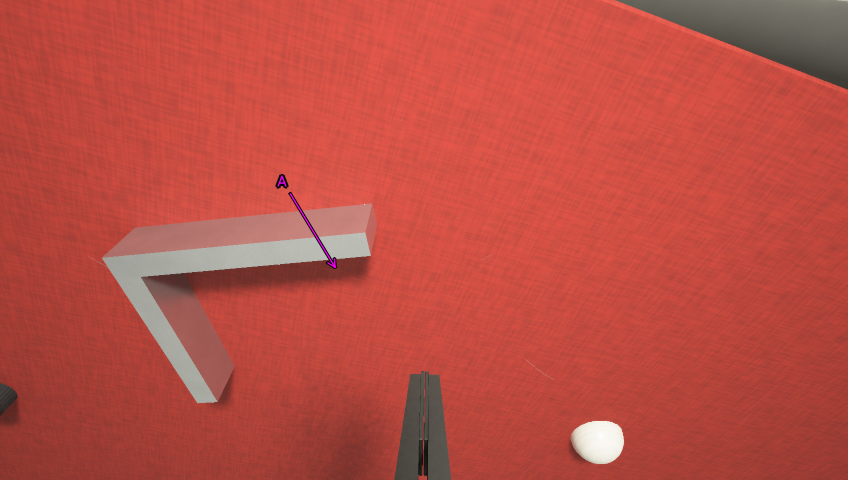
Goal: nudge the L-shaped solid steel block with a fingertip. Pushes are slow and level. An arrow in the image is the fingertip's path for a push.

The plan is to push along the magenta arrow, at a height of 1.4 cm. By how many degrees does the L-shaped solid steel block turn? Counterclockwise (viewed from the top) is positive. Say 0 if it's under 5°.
-22
